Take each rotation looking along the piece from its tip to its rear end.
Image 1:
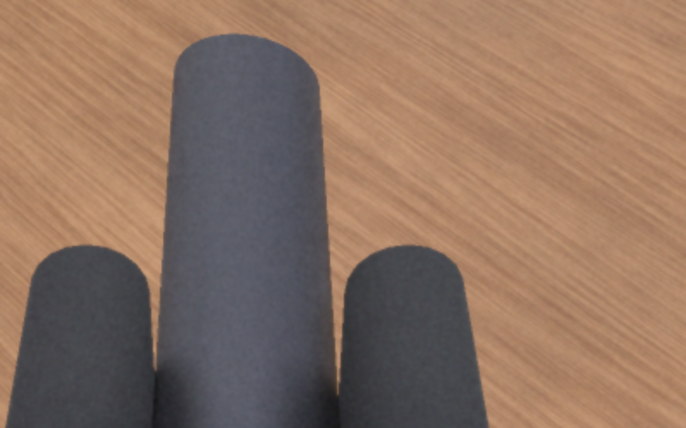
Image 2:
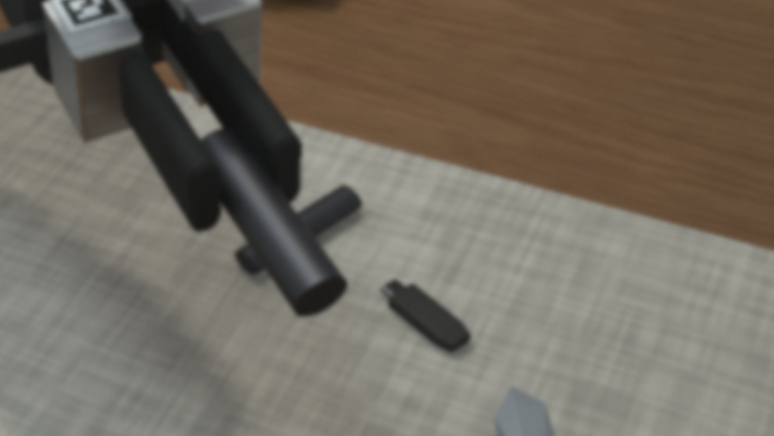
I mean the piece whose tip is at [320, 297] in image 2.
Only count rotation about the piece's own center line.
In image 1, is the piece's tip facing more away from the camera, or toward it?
away

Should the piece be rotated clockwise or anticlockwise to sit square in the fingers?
clockwise

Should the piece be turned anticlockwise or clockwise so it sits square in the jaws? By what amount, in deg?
clockwise, 18°
